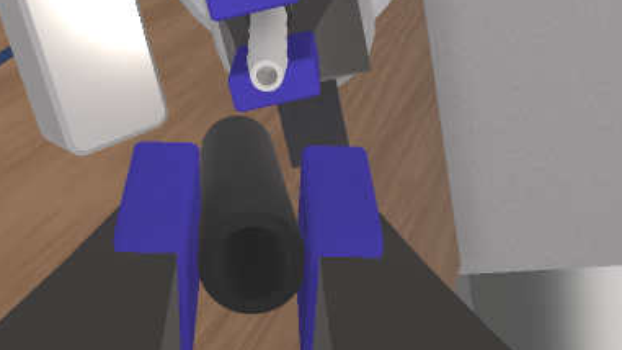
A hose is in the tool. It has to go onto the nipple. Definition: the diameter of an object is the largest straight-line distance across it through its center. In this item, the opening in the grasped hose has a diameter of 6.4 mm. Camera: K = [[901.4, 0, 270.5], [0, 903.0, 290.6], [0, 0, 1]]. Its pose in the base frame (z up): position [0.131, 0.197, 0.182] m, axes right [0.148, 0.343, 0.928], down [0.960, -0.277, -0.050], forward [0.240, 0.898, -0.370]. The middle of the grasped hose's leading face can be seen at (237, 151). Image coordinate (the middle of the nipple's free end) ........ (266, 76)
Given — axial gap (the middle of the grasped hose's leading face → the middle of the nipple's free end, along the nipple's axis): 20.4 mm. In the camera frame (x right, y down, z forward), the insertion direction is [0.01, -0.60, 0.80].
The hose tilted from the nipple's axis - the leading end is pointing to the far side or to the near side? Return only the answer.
Far side

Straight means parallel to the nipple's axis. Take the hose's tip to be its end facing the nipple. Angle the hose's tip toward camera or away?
toward

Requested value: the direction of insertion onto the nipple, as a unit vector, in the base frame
[-0.38, 0.89, -0.26]

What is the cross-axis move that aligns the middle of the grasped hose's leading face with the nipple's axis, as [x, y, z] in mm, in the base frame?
[-0.5, 0.8, 3.5]

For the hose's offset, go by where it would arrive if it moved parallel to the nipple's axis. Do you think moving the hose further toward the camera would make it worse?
No

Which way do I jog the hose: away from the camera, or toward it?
toward

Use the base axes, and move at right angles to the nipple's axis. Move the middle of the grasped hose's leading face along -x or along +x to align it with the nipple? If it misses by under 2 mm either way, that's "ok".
ok

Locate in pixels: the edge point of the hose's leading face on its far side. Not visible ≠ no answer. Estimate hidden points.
(236, 186)

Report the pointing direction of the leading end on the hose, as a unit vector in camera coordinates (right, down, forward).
[-0.07, -0.37, 0.93]

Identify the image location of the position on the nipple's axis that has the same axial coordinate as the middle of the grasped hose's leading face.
(264, 143)

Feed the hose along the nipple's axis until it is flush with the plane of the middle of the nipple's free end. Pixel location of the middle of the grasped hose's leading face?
(242, 83)
